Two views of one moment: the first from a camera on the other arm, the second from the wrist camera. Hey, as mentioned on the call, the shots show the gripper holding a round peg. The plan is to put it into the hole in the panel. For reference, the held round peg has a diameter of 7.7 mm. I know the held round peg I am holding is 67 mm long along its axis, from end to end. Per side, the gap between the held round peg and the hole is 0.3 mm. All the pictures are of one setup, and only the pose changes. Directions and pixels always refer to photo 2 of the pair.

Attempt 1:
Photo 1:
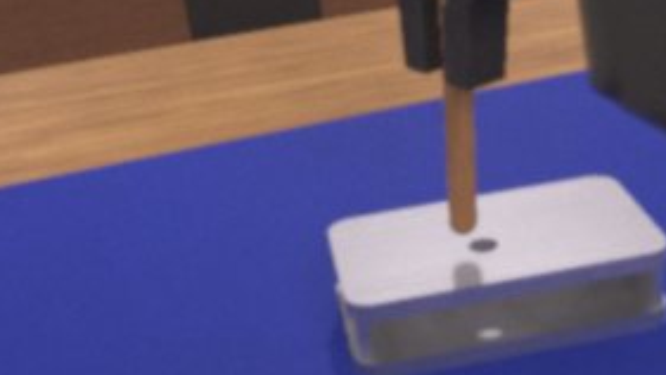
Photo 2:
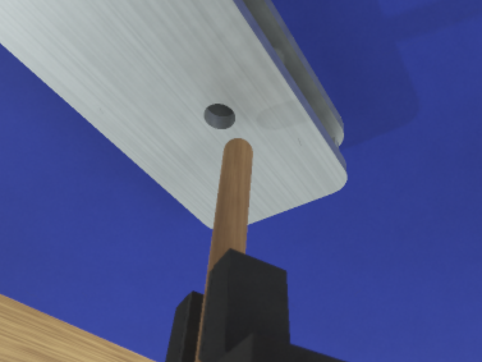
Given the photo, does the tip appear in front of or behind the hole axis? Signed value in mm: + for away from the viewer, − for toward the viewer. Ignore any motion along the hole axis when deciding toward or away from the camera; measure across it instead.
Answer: 2
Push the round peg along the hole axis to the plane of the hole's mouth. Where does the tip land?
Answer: (240, 127)
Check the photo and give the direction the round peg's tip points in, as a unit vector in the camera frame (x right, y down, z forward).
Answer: [0.00, -0.80, 0.60]

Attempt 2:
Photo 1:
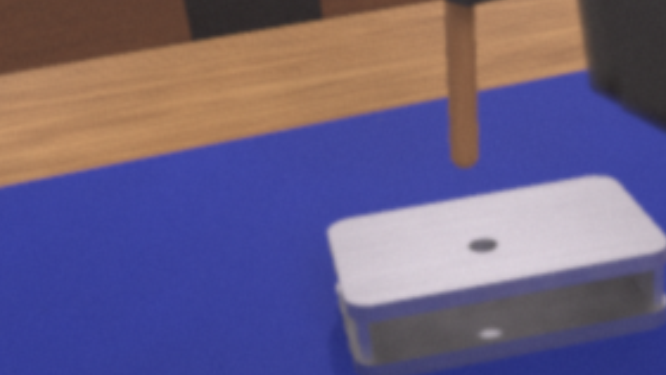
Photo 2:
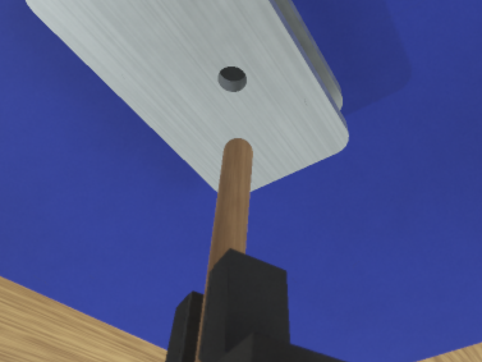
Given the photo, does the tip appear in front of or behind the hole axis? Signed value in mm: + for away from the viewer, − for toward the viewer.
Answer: 2
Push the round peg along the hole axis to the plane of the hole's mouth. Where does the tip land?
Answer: (240, 86)
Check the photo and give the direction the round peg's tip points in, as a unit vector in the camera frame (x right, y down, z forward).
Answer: [0.00, -0.80, 0.60]

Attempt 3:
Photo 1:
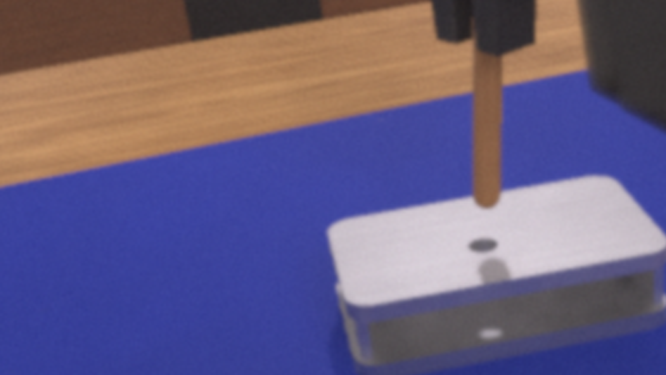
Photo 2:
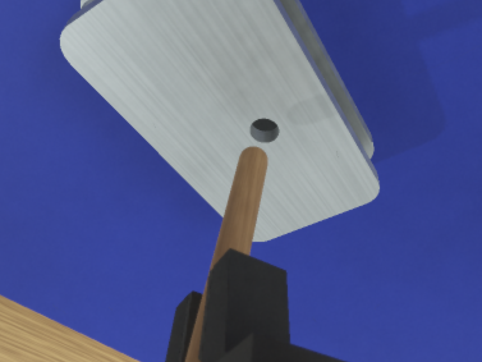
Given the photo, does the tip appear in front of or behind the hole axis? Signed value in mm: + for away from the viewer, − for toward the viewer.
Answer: -1
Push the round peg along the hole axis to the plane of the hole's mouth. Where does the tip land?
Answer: (257, 127)
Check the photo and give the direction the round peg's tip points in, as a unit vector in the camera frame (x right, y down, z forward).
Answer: [0.09, -0.76, 0.65]

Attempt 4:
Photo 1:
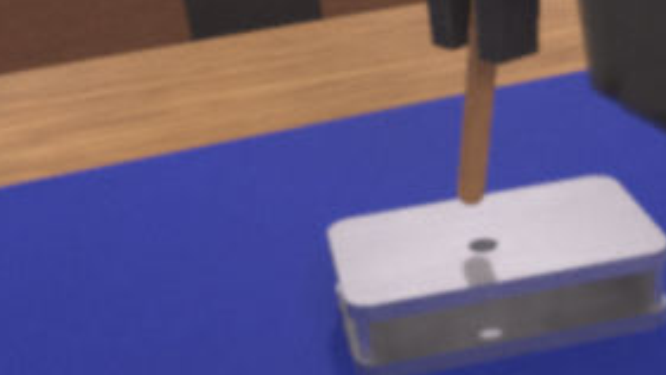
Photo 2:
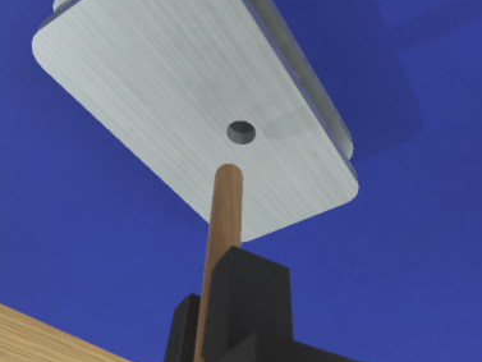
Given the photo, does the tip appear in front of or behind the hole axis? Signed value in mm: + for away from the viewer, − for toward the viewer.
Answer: 4
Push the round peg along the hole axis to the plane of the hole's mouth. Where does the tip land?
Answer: (232, 143)
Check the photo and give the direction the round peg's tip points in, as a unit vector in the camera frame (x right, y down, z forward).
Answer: [-0.06, -0.69, 0.72]
